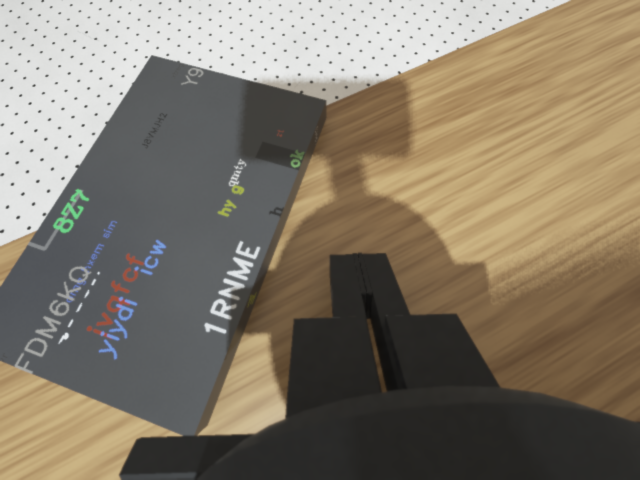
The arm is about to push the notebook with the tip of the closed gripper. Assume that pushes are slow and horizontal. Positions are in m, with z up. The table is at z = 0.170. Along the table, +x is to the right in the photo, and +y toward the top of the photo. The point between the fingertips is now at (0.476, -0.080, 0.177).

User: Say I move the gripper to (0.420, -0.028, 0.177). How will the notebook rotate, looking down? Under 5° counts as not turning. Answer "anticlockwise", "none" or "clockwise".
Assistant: anticlockwise
